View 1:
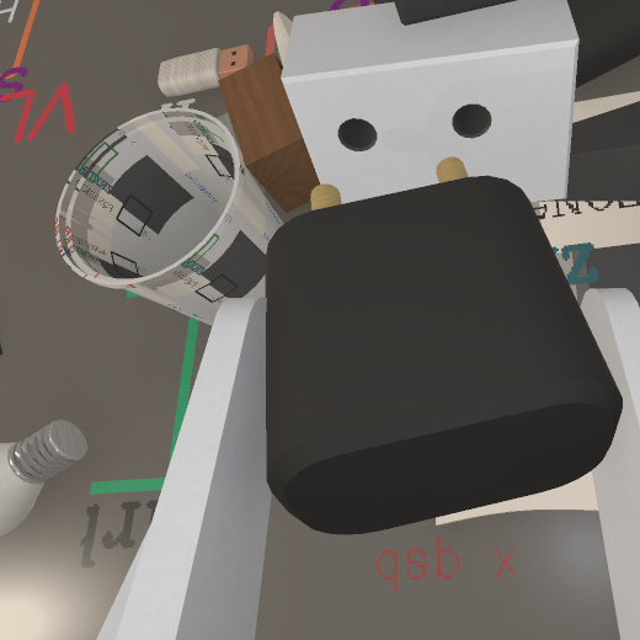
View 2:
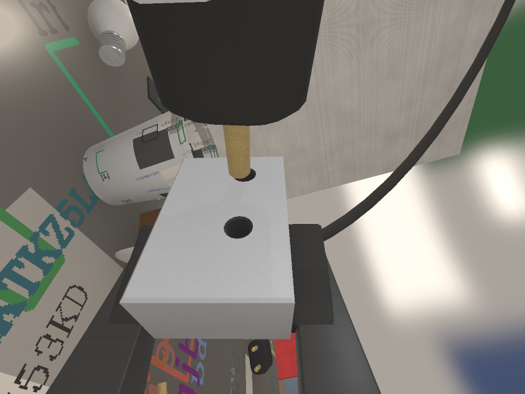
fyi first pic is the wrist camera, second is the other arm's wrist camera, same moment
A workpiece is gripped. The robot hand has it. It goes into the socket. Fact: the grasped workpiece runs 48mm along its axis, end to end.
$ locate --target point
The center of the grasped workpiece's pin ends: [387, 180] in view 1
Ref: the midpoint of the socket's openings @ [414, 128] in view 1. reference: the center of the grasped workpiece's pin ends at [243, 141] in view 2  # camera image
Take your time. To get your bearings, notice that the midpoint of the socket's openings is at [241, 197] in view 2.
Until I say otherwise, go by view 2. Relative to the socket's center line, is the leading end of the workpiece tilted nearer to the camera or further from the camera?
Further

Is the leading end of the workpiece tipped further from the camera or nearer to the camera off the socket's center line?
Further

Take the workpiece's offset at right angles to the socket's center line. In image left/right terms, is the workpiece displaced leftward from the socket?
No

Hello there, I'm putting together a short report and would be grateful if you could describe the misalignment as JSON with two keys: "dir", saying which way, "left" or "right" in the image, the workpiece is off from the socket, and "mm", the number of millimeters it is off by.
{"dir": "right", "mm": 2}

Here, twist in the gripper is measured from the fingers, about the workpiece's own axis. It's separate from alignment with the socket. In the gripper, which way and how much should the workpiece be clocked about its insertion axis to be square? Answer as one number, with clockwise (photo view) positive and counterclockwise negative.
6°

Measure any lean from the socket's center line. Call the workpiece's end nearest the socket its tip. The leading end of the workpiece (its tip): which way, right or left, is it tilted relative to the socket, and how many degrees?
Left, 2°

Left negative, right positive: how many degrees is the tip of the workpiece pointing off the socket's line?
-2°

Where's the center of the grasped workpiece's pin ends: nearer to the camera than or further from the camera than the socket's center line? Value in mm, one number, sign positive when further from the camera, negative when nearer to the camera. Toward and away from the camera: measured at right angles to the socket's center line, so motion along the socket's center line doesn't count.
4

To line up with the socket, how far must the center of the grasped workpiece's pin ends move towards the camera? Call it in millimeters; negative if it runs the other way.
4
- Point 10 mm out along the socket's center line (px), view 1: [414, 168]
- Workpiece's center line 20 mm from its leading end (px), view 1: [408, 273]
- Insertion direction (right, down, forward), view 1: [-0.04, -0.82, 0.57]
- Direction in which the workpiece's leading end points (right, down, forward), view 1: [-0.20, -0.76, 0.62]
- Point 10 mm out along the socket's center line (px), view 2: [237, 164]
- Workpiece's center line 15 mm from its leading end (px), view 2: [240, 73]
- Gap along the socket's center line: 14 mm
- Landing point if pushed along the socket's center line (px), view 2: [247, 187]
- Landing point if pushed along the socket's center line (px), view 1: [389, 124]
